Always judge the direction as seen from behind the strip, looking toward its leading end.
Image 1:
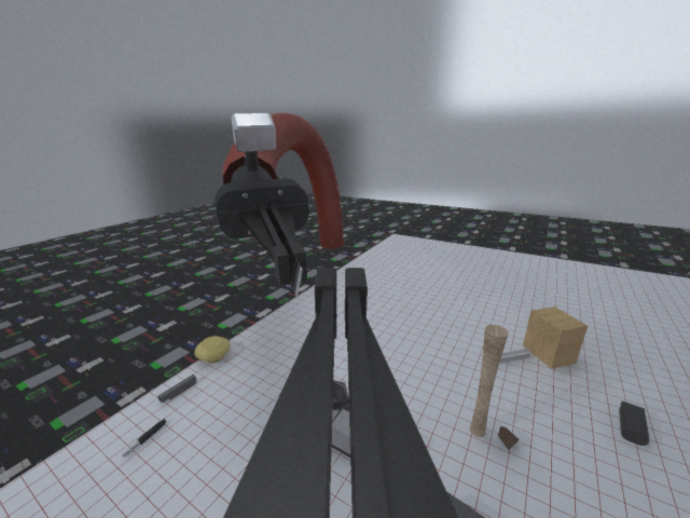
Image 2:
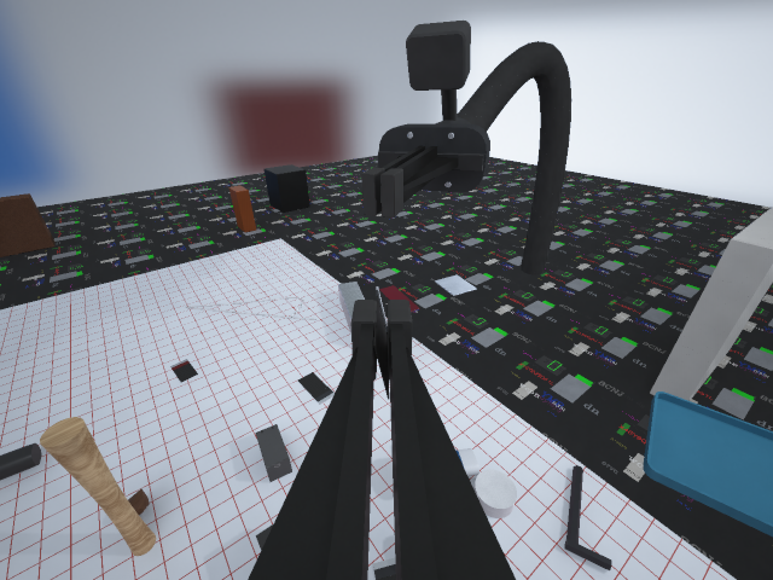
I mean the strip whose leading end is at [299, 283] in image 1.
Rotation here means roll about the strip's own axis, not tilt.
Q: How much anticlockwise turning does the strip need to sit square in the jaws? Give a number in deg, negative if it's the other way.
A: -12
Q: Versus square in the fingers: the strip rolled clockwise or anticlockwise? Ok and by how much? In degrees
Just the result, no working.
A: Anticlockwise, 12°
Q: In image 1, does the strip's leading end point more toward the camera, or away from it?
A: Toward
